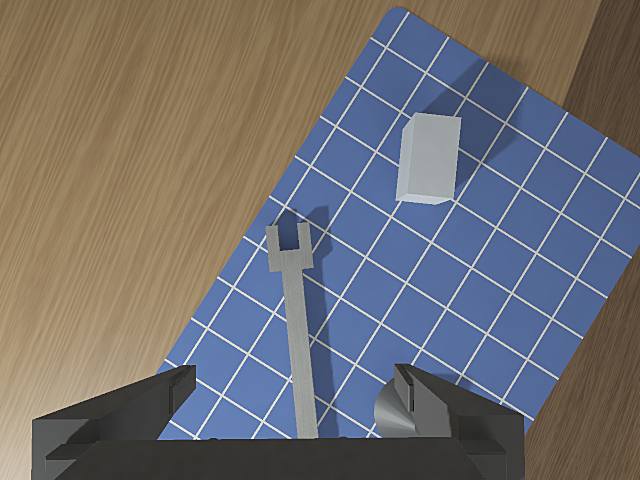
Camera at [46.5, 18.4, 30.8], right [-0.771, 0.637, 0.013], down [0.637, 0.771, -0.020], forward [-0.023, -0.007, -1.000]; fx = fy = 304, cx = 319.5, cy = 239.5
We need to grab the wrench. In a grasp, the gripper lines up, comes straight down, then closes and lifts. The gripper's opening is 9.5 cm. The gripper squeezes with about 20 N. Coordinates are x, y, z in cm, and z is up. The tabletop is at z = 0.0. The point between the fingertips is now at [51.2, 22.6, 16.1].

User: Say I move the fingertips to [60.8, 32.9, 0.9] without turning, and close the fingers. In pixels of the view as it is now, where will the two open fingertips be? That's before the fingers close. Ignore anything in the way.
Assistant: [248, 455] and [346, 454]

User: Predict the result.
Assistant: It swings in the fingers, since they grip too far from its center of mass.

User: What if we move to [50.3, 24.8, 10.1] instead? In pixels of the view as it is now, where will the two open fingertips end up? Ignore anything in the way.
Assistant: [262, 355] and [402, 354]

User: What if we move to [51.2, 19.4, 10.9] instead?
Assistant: [196, 304] and [343, 303]

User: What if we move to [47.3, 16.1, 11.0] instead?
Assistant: [210, 227] and [356, 226]

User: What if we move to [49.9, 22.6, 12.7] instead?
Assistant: [235, 338] and [395, 337]

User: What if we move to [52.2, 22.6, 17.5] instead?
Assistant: [164, 406] and [385, 404]

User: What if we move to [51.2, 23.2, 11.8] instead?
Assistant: [229, 353] and [382, 352]

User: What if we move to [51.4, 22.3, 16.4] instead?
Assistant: [185, 378] and [387, 376]

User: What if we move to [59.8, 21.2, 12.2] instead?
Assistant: [95, 423] and [254, 422]
